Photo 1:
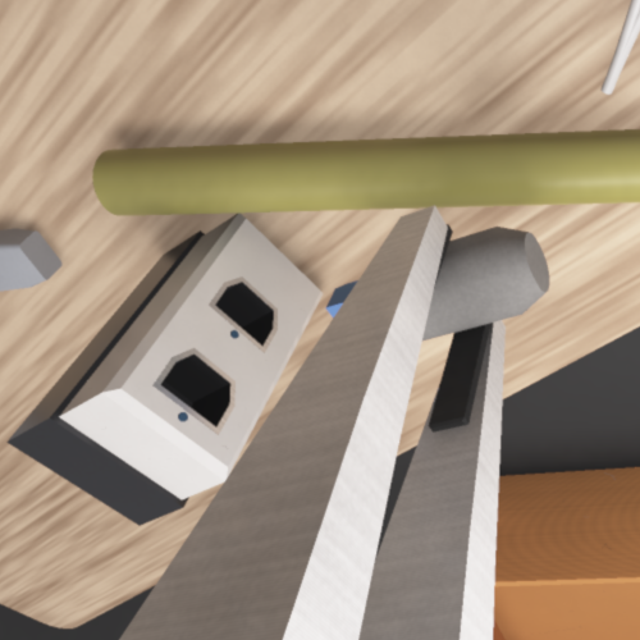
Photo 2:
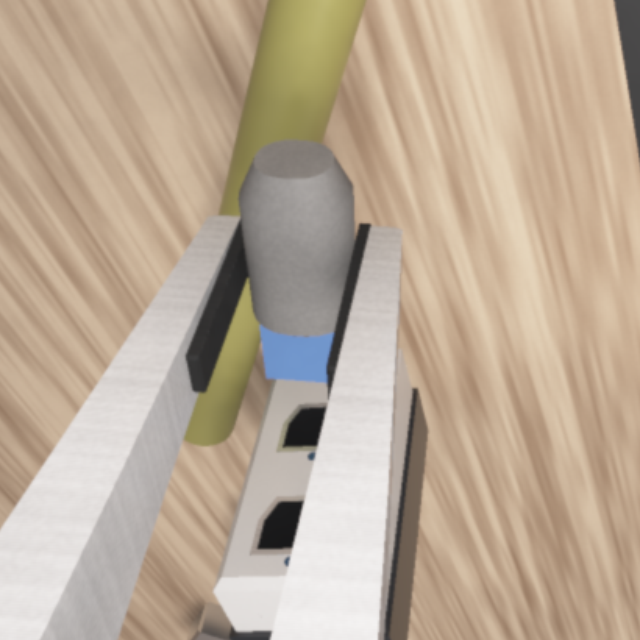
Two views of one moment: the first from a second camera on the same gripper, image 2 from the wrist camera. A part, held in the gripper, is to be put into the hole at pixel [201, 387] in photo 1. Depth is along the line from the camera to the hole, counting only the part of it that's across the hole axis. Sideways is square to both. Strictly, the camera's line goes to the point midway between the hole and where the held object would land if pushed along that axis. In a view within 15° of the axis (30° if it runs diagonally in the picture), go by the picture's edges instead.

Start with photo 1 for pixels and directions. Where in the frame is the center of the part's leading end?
(350, 316)
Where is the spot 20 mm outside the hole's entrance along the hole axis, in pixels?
(265, 354)
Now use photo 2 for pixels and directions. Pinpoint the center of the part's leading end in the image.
(310, 361)
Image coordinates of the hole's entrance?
(298, 524)
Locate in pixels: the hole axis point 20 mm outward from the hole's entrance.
(269, 458)
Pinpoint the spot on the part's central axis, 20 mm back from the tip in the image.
(303, 276)
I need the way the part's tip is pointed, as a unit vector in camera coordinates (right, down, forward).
[-0.02, 0.76, 0.65]
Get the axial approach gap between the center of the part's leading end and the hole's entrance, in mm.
30.4
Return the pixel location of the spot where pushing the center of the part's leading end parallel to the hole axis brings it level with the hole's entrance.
(346, 466)
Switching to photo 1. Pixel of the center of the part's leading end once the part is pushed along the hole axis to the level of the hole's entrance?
(254, 365)
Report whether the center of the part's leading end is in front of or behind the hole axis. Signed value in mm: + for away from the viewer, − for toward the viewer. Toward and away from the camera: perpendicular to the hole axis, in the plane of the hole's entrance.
15.5
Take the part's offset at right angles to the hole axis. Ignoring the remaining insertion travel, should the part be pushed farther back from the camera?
No.
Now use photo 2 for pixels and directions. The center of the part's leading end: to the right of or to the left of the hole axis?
right
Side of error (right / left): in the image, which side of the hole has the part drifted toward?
Right
